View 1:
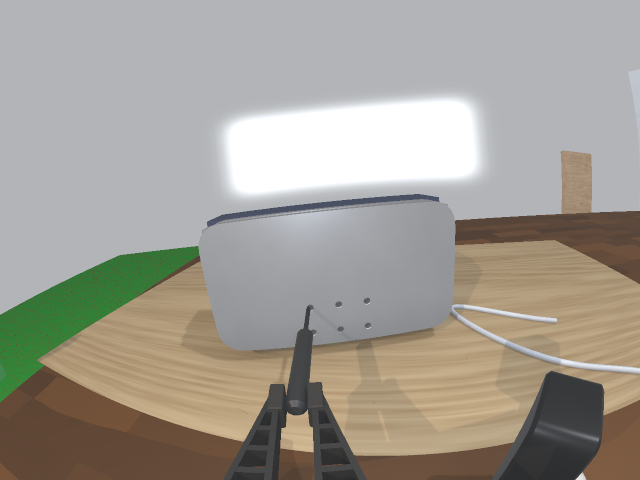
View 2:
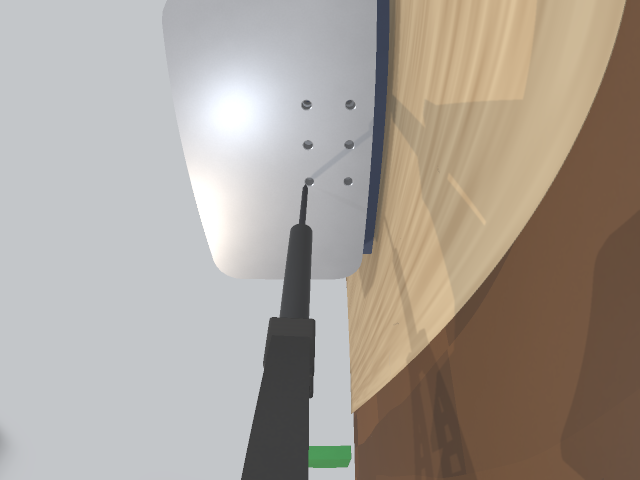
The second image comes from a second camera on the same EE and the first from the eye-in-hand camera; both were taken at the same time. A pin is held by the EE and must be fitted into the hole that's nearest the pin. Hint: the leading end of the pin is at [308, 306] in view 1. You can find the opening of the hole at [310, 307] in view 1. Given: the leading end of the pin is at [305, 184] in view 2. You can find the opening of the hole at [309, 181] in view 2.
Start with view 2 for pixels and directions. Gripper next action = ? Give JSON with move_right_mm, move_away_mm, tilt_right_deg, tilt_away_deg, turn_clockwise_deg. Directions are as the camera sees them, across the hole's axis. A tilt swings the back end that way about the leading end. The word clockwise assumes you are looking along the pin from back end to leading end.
{"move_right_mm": 1.8, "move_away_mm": -1.0, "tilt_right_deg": 0, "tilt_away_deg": -4, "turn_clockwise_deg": 0}
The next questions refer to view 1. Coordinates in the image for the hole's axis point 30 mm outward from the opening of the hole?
[311, 329]
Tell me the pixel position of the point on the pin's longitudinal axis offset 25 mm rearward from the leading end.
[306, 323]
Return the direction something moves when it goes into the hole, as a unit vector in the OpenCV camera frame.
[-0.03, -0.25, 0.97]
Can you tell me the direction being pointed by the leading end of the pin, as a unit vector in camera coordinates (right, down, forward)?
[0.03, -0.25, 0.97]
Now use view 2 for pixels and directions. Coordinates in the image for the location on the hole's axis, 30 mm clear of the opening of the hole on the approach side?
[306, 212]
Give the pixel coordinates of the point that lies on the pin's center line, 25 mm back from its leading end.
[303, 212]
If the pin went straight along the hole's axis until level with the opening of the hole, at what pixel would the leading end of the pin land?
[305, 183]
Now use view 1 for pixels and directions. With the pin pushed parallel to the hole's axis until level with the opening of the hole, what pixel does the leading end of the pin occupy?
[308, 305]
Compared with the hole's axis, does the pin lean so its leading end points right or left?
right
